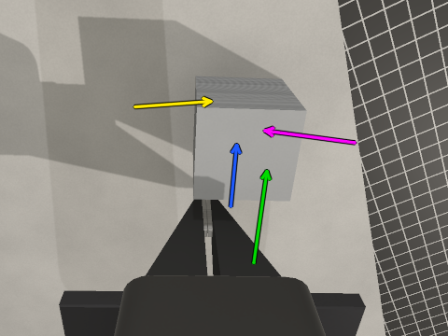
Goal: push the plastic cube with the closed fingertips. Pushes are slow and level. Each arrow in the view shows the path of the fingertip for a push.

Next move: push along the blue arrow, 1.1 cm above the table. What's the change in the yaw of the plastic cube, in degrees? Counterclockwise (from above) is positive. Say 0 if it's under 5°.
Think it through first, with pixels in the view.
The push goes from (230, 206) to (236, 145).
In the view, it goes mostly up.
The center of mass is at (240, 135). Projected to the push's height, it's at (238, 127).
The push's line passes through the center of mass.
Pushing up, through the center of mass, slides it with almost no turn.
Answer: 0
